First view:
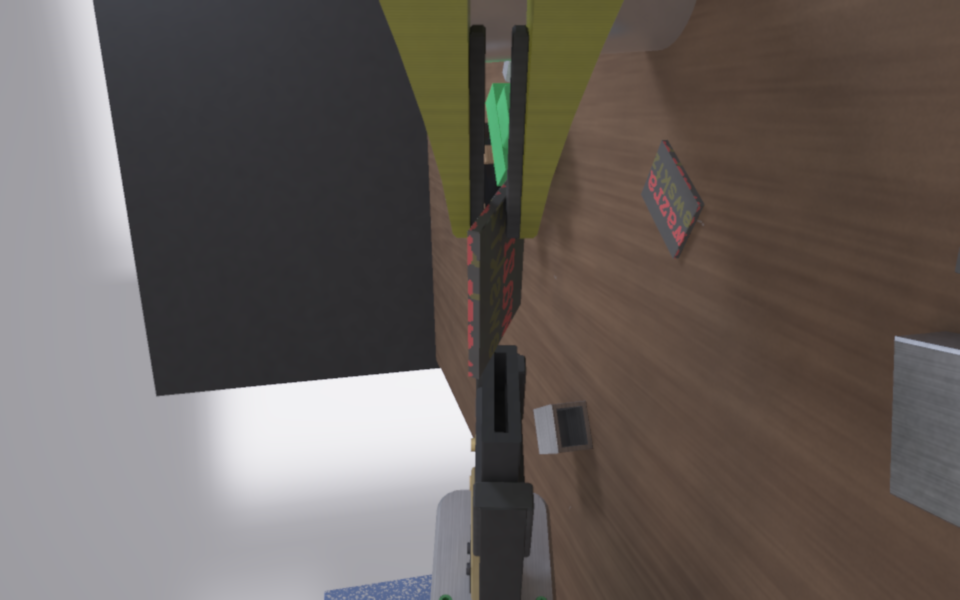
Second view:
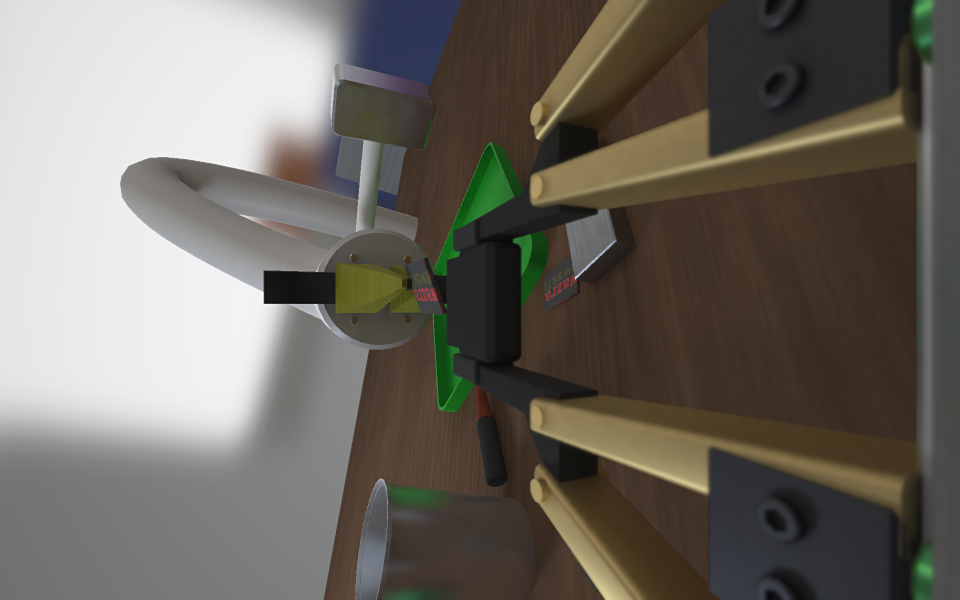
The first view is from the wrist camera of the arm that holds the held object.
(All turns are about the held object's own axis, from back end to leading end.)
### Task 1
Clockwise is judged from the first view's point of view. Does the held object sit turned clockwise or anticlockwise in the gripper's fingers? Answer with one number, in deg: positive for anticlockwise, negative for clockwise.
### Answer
-21
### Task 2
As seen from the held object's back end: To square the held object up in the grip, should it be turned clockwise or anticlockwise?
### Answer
Anticlockwise
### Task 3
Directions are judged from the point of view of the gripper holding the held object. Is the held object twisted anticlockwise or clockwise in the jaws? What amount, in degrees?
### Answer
Clockwise, 21 degrees
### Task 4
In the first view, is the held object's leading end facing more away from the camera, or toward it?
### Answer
Away
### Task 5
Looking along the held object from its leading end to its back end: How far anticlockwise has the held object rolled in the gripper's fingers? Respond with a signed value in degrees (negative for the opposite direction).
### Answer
+21
